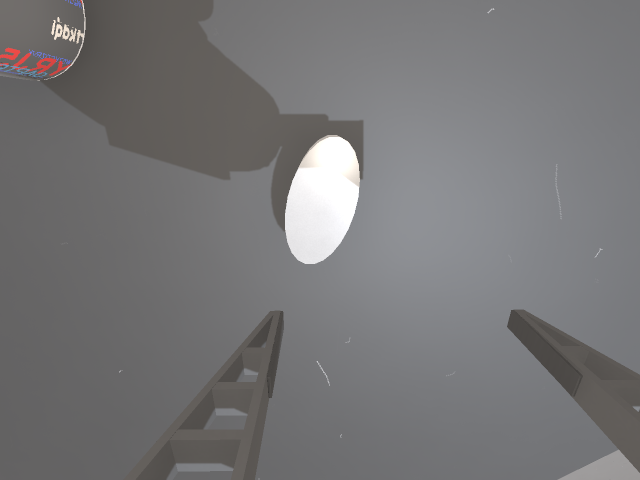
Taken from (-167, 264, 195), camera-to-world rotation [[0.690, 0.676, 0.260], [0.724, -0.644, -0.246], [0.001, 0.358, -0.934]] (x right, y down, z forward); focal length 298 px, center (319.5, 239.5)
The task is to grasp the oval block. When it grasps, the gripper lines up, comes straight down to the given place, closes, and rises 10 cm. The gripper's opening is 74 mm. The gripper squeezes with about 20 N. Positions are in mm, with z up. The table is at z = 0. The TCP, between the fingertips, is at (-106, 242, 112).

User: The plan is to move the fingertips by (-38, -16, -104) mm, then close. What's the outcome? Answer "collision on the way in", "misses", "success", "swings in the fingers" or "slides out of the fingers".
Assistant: success

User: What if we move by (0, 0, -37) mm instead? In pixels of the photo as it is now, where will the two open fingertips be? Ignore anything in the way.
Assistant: (293, 269) and (459, 268)

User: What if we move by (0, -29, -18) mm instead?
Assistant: (239, 333) and (420, 332)
